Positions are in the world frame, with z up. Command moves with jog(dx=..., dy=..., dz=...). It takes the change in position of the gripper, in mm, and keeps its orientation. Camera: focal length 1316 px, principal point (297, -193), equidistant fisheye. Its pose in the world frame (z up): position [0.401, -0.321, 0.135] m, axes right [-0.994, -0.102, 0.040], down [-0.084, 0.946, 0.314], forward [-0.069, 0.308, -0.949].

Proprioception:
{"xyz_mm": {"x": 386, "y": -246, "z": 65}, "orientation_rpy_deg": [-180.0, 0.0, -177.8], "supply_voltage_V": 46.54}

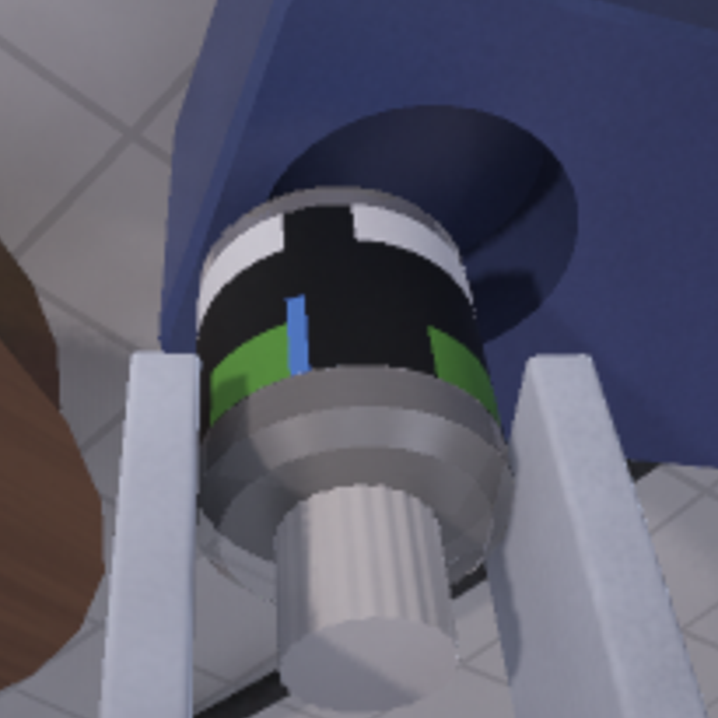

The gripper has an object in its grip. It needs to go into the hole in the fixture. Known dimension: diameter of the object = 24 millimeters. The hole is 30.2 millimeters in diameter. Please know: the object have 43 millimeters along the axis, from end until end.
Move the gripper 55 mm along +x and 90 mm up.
jog(dx=55, dy=0, dz=90)

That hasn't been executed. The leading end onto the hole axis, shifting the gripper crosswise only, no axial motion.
jog(dx=-8, dy=-3, dz=0)
